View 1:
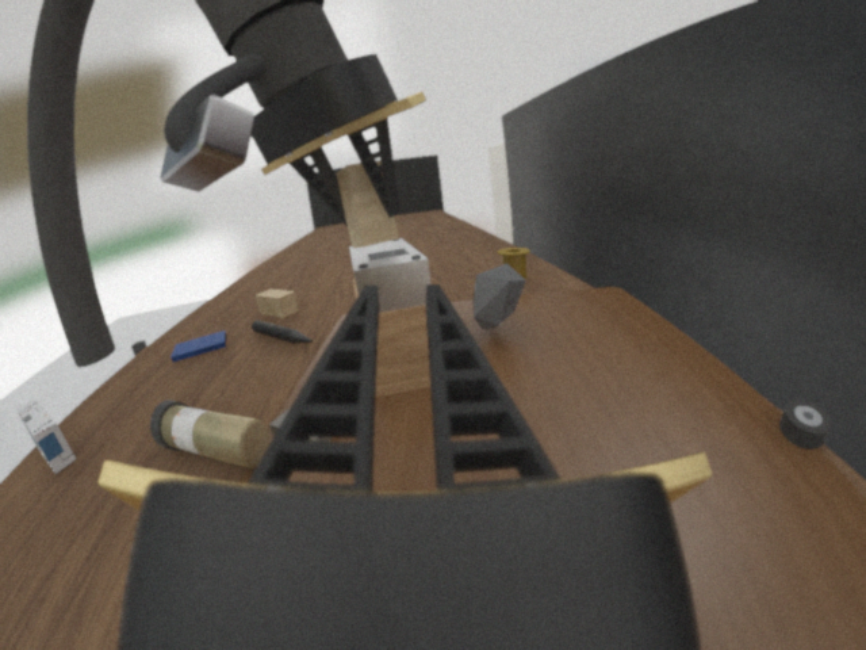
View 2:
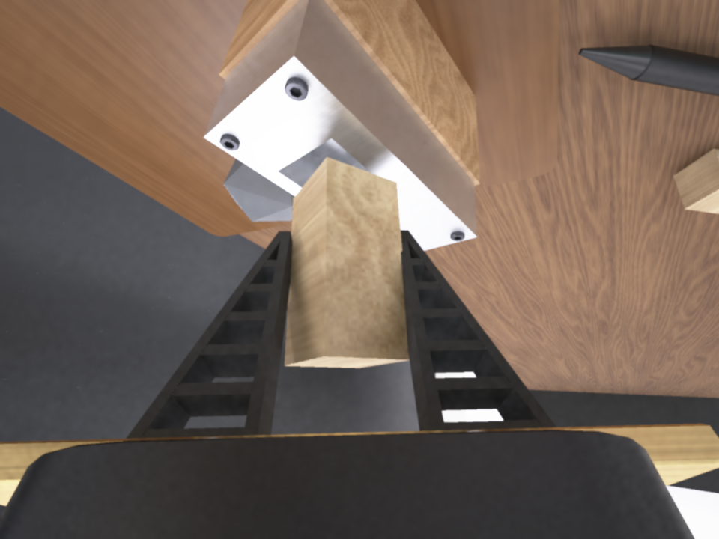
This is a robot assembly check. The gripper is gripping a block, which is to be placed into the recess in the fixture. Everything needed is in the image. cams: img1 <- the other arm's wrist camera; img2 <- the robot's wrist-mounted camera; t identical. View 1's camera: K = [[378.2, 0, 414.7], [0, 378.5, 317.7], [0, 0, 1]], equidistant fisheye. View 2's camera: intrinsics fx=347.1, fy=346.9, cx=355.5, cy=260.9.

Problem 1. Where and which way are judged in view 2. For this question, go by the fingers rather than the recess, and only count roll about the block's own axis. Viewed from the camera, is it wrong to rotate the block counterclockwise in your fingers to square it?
No
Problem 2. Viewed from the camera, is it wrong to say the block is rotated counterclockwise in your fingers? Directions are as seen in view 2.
Yes
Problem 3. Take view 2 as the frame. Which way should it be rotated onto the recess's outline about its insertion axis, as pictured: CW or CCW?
CW
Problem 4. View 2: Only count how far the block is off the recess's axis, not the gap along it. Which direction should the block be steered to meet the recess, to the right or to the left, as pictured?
It should be steered to the left.
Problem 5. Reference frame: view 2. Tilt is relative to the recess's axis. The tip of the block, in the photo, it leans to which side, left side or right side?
left
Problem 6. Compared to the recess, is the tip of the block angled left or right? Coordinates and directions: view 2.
Left.
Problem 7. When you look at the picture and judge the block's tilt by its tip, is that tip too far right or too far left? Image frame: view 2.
The tip is too far left.
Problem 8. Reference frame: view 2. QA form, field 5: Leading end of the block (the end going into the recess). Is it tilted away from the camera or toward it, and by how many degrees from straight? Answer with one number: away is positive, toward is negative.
-2°
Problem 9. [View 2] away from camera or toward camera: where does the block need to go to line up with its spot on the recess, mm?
away from camera, 5.4 mm
